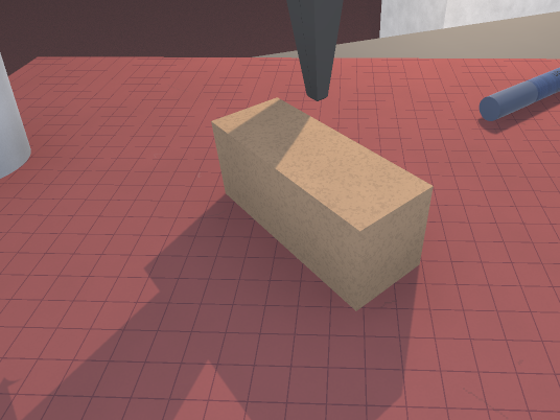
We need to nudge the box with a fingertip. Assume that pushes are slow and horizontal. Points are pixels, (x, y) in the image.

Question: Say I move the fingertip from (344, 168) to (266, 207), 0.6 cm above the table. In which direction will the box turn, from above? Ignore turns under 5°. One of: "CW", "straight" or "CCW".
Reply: CCW
